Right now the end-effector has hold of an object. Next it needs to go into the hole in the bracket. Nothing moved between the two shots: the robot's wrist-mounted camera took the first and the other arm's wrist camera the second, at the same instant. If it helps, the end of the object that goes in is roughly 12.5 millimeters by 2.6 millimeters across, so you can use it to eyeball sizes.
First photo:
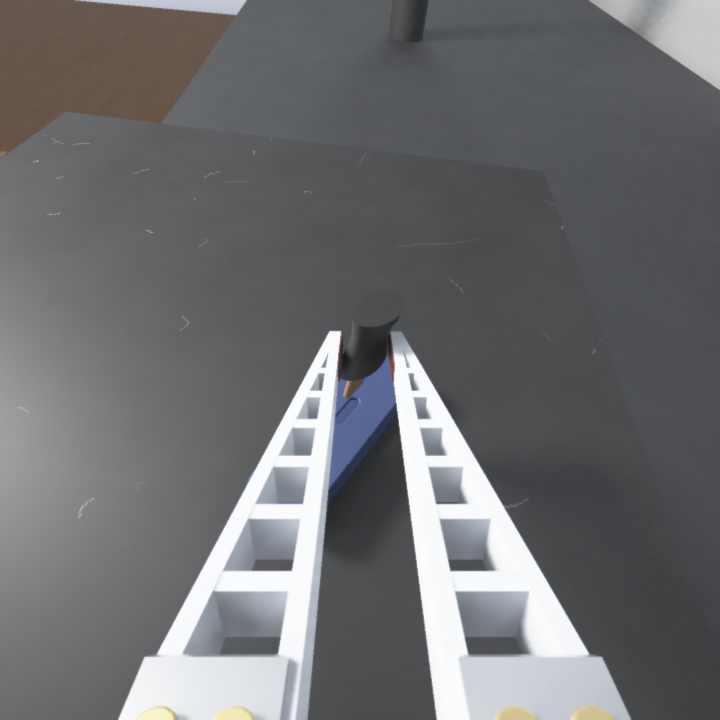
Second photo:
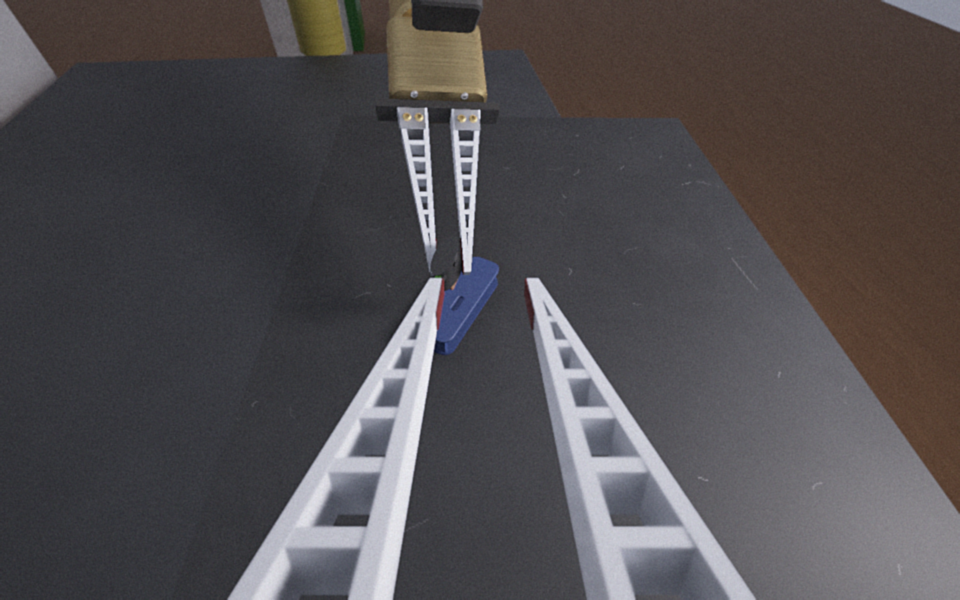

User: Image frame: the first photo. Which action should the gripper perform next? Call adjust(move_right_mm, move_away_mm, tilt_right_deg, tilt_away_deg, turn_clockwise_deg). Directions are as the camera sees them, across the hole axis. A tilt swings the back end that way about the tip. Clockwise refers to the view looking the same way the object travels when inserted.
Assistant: adjust(-1.5, 2.3, -9, -15, 4)
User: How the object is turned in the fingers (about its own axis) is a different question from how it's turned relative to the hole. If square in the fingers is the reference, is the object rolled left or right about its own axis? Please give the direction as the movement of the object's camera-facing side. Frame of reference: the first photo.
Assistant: Left
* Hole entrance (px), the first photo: x=347, y=410
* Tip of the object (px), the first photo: x=353, y=389
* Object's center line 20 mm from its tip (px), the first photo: x=366, y=346
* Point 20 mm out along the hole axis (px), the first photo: x=349, y=382
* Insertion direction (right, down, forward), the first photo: [-0.08, 0.62, 0.78]
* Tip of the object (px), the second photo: x=454, y=282
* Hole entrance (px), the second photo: x=457, y=303
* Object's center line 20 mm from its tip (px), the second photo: x=449, y=268
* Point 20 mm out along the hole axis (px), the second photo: x=456, y=283
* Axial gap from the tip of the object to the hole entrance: 18.9 mm
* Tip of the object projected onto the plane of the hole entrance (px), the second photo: x=455, y=300
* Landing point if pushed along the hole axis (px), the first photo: x=350, y=415
